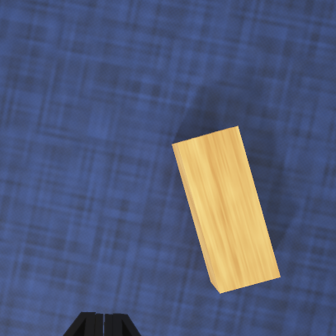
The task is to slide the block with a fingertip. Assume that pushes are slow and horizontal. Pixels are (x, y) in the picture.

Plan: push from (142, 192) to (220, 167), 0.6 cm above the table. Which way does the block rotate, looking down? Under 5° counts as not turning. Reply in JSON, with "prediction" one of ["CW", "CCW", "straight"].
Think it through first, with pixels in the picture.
In the picture, it goes mostly right.
The center of mass is at (223, 207).
The push's line passes above the center of mass.
Pushing right, above the center of mass, turns it clockwise.
Answer: {"prediction": "CW"}
